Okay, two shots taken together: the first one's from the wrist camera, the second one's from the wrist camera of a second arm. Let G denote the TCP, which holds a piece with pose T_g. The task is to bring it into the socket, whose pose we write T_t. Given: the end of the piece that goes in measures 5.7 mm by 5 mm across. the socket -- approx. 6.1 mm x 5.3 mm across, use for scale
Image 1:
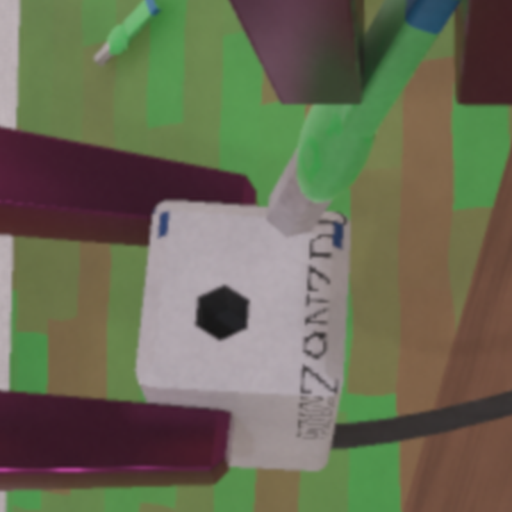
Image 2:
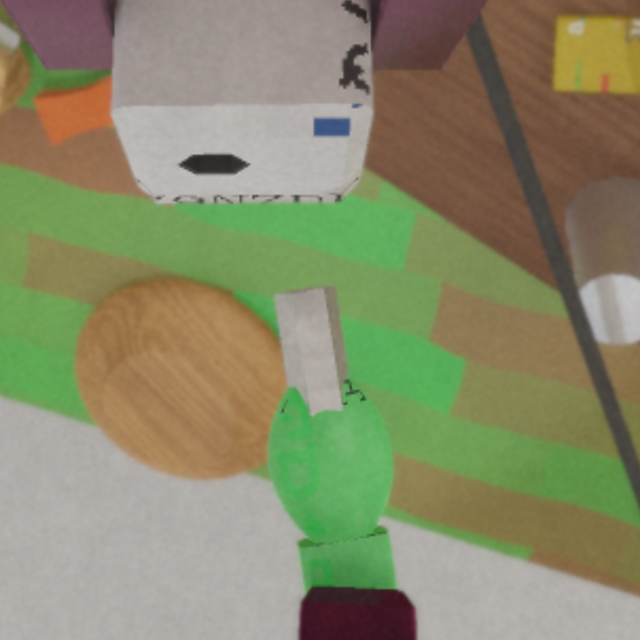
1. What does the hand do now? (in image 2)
Tilt the piece's tail end 8.4 deg to the left and 15.5 deg nearer to the camera, pivoting on its tip. Turn it 4.9 deg anticlockwise, as seen from its tail end. Move the piece 8 mm to the left and 7 mm nearer to the camera. Then push it straight in.
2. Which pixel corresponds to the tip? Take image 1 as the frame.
[289, 215]
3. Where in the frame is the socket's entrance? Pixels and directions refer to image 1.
[222, 312]
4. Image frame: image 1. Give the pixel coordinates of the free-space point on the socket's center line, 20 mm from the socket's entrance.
[214, 248]
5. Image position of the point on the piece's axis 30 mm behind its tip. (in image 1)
[389, 51]
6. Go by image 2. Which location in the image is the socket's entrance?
[214, 164]
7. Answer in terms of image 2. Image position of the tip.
[304, 289]
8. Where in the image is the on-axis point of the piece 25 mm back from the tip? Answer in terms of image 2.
[346, 561]
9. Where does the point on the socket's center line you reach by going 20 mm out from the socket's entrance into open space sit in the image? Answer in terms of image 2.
[212, 390]
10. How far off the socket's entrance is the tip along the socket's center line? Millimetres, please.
10 mm
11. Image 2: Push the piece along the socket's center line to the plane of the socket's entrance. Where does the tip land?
[303, 187]
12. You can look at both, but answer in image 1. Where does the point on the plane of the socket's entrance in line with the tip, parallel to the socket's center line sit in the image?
[288, 248]
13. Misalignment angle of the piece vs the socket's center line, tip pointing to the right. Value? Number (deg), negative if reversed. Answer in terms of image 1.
-16.3
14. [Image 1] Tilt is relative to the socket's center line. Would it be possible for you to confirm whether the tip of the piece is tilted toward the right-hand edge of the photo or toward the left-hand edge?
It is tilted toward the left-hand edge.
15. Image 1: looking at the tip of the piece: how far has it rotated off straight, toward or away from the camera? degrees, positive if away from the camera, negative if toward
-6.6°
